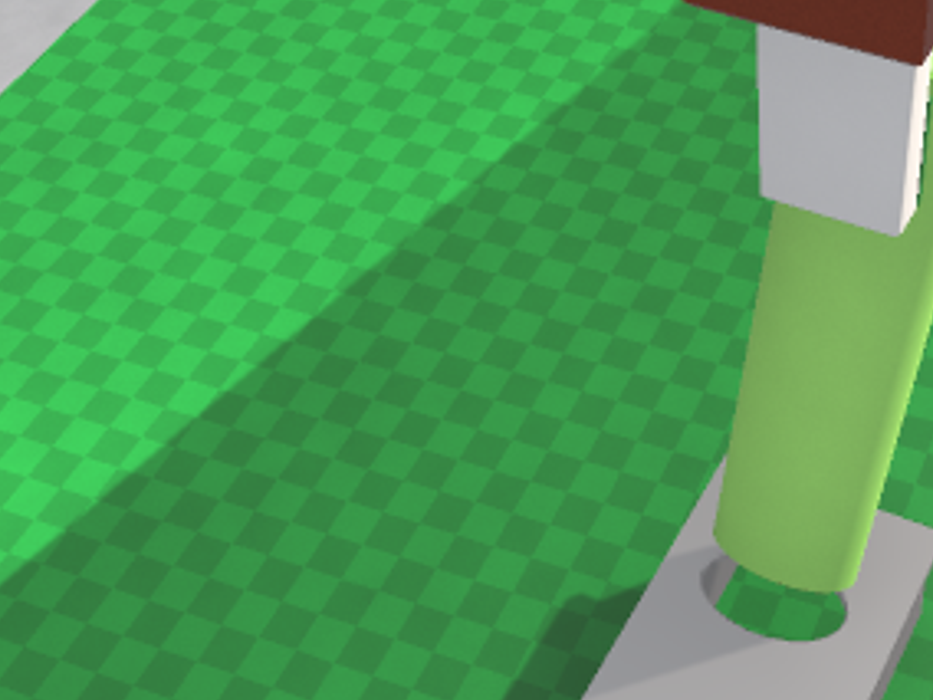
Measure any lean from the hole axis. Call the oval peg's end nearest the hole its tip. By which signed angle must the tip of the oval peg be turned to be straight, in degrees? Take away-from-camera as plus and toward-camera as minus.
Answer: +18°
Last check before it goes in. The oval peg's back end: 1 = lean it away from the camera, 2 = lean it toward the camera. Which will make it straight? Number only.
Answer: 2
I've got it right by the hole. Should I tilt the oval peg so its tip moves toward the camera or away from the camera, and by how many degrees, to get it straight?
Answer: Tip away from the camera, 18°
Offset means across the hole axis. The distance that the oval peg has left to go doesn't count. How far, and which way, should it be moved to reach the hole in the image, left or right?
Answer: 2.5 mm left
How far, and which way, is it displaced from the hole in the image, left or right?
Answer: 2.5 mm right
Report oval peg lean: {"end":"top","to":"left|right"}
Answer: {"end":"top","to":"right"}
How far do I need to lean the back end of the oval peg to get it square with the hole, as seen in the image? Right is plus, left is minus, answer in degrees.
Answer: -13°
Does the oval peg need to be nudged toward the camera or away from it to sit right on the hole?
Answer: Toward it
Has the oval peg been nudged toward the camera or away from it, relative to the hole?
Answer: Away from it
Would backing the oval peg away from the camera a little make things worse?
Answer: Yes
